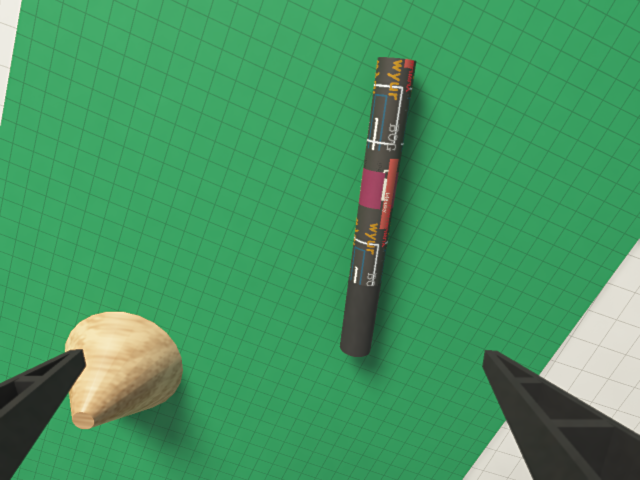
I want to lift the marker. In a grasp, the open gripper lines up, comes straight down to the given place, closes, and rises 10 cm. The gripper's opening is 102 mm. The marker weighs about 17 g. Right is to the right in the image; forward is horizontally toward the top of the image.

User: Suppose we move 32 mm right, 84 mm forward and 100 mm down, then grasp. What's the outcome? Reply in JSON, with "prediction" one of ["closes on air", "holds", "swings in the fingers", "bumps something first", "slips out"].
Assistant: {"prediction": "closes on air"}

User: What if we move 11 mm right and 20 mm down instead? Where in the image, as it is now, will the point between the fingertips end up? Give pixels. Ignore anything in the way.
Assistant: [325, 318]

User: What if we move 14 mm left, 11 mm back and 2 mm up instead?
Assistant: [229, 399]

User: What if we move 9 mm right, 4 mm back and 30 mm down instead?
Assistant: [318, 312]

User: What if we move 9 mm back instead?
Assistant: [284, 387]

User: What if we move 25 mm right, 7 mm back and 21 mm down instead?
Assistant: [371, 334]

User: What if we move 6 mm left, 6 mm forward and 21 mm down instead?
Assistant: [268, 298]

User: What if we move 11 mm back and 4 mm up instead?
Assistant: [283, 404]

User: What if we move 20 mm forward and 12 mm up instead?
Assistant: [275, 314]
